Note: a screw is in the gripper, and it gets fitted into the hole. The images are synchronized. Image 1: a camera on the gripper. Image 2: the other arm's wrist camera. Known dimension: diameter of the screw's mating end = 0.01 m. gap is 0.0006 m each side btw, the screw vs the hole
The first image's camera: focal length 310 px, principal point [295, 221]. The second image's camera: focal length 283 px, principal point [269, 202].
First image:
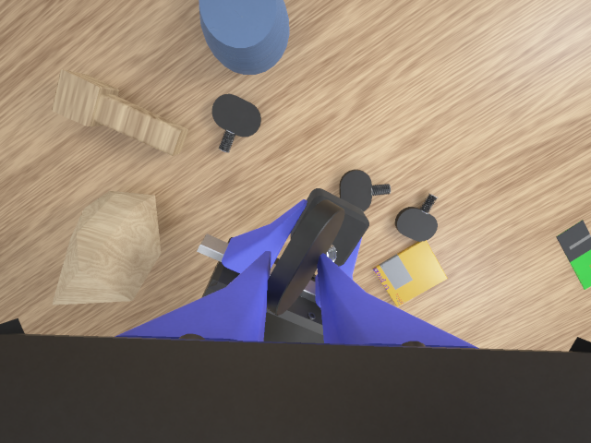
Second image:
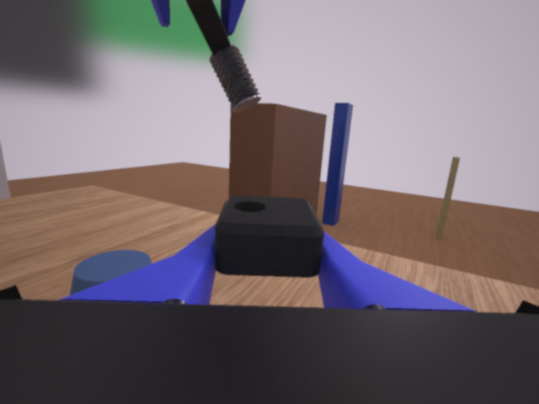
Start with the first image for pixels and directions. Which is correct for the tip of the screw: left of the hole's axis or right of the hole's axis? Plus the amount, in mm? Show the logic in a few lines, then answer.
Tip at [325, 253], hole at [320, 226]
Gap along the axis ≈ 32.9 mm
Pushed straight in, it lands at [318, 223]
Its miss has a component of 0.9 px left
Scale that way ≈ 1.97 px/mm
Offset = 0.9 / 1.97 = 0.5 mm
Final answer: 0.5 mm left
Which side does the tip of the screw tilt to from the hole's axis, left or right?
right
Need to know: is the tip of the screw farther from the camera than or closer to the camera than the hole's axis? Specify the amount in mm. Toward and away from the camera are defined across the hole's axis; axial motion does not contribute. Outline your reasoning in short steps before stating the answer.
The first image: tip at [325, 253], hole at [320, 226]
The second image: tip at [247, 105], hole at [250, 206]
Let g be the gap along the axis, d the offset away from the first image's camera, and s the offset to the right in the first image
s ≈ -0.5 mm
In the first image it looks 11.2 mm out along the axis: 0.4 g + 0.92 d = 11.2
In the second image it looks 31.5 mm out along the axis: 0.94 g - 0.26 d + 0.21 s = 31.5
Solving: g = 33.0 mm, d = -2.2 mm
Final answer: 2.2 mm closer
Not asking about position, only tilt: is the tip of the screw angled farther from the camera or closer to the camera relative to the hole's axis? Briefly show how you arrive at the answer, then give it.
Tip at [325, 253]
30 mm back along its center line: [304, 258]
If it were straight, that would be at [334, 298]
The difference has a component of 37.8 px closer to the camera
At about 2.69 px/mm, that's 37.8 / 2.69 = 14.1 mm
Its back end leans asin(14.1 / 30) = 28° that way, so its tip points farther from the camera
Final answer: farther
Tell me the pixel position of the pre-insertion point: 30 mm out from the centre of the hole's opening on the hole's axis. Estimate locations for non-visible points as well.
[326, 254]
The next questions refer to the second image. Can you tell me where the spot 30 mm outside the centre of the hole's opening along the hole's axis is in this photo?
[253, 115]
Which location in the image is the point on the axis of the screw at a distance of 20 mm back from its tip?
[218, 44]
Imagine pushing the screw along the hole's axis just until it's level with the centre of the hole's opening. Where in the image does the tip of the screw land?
[245, 204]
